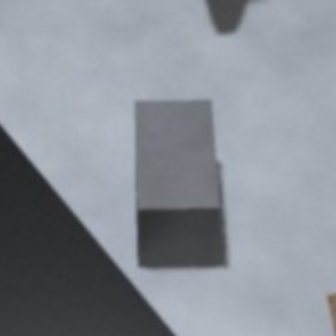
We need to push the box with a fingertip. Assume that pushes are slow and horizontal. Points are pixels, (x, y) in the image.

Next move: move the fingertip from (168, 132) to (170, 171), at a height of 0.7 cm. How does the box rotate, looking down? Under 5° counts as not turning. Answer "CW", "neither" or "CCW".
neither
